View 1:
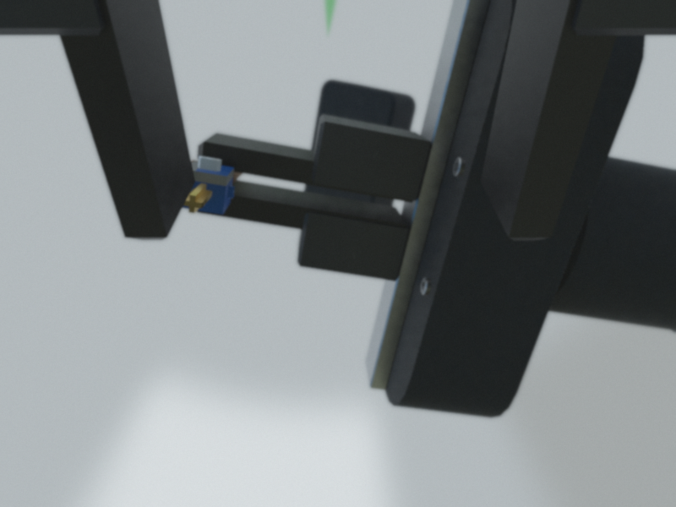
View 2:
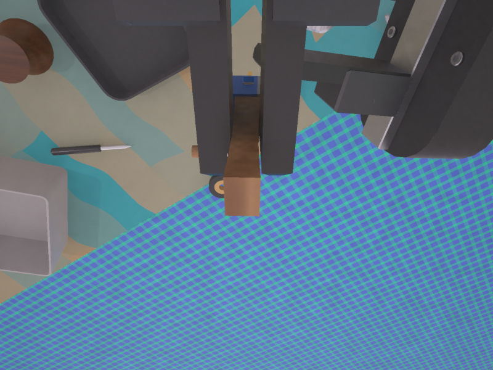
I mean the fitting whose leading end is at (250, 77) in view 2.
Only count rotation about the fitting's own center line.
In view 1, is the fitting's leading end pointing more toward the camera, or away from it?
Toward
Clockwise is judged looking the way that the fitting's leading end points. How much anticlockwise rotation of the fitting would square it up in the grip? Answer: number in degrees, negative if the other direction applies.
0
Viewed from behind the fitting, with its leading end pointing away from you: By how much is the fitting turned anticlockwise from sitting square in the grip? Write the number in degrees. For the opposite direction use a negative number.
0
